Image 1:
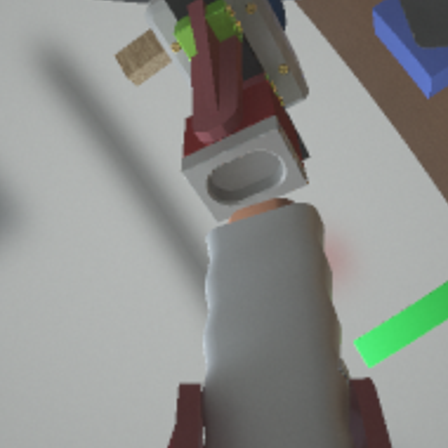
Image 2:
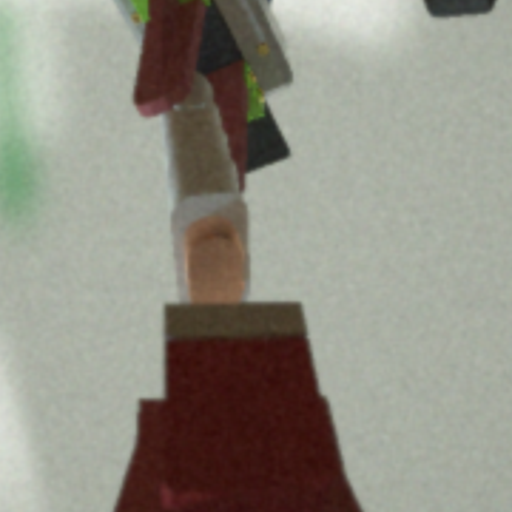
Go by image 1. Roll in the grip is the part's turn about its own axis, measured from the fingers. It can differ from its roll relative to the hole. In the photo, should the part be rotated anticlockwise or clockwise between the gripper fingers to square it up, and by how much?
It should be rotated 23° clockwise between the fingers.

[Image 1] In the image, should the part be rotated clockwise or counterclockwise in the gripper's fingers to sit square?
clockwise

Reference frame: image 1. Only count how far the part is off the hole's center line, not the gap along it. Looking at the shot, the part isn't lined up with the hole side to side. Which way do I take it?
Left

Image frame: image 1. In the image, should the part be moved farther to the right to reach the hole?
No

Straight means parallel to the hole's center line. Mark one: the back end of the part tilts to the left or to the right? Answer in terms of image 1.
left

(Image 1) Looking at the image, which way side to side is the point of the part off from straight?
Right

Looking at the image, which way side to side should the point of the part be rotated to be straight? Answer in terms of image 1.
Left

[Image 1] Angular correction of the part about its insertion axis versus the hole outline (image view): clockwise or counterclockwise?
counterclockwise

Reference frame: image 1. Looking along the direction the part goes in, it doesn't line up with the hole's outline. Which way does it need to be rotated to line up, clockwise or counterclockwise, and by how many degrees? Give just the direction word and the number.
counterclockwise 5

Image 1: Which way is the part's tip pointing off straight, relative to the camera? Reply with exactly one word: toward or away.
toward
